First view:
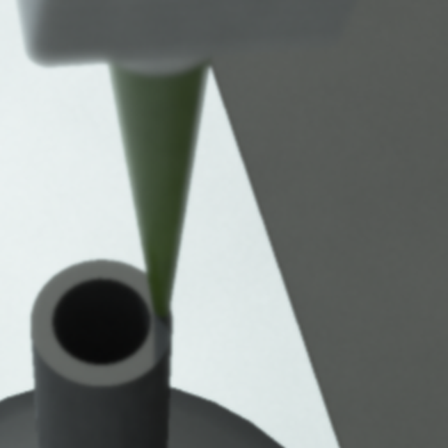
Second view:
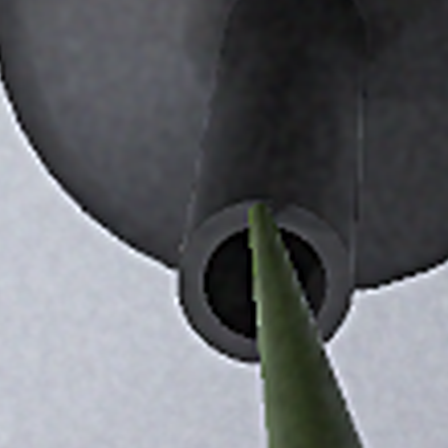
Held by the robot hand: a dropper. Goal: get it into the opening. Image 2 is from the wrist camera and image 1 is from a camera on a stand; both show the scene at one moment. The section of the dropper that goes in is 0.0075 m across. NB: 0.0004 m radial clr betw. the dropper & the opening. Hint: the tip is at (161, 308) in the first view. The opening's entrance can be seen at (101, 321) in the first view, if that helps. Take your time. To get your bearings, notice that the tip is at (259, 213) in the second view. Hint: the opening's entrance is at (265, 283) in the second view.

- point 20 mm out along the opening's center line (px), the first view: (99, 197)
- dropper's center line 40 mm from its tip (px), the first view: (159, 103)
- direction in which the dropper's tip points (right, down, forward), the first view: [0.07, 0.33, 0.94]
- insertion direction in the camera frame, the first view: [0.05, 0.46, 0.88]
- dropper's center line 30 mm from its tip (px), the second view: (306, 417)
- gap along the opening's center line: 0 mm
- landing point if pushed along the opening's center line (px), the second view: (260, 212)
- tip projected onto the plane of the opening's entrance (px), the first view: (161, 310)

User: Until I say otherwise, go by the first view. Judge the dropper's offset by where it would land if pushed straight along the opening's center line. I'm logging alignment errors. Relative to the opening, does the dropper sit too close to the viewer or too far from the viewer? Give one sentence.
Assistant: It sits too far from the viewer.

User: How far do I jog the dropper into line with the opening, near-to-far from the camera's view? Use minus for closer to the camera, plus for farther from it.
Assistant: -1 mm

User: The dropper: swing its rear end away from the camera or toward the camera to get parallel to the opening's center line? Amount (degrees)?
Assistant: away, 8.2°

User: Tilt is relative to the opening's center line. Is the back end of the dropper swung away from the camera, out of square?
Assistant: No

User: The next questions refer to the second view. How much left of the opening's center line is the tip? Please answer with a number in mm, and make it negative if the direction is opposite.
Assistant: 1

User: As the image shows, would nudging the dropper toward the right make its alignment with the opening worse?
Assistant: No

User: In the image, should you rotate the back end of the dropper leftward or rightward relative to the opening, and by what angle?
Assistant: Leftward, 8.1°

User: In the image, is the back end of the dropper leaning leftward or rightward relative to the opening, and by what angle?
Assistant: Rightward, 8.1°
